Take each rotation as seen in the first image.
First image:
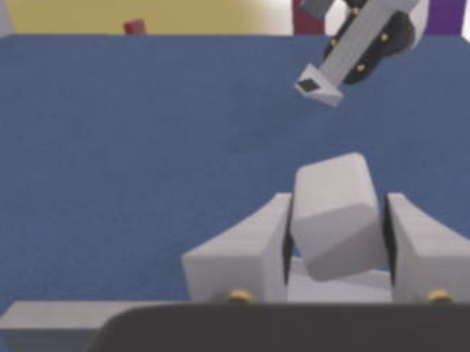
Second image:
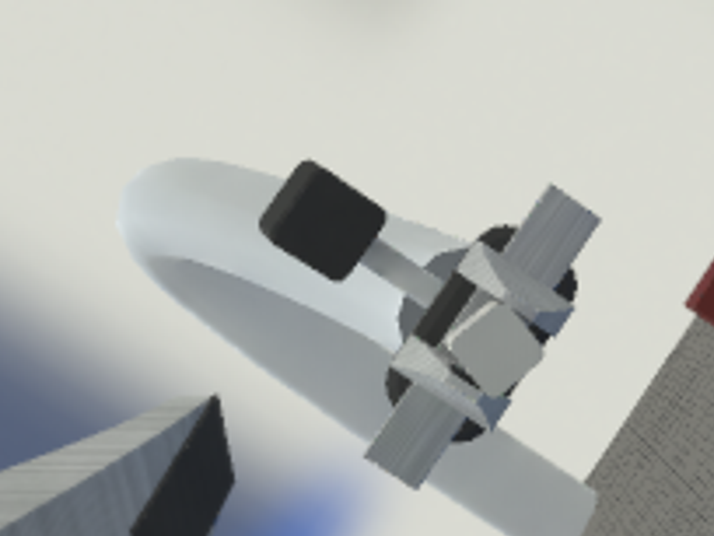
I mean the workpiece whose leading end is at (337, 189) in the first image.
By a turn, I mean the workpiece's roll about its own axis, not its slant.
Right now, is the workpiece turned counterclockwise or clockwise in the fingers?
Counterclockwise
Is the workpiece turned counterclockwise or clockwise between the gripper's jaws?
Counterclockwise
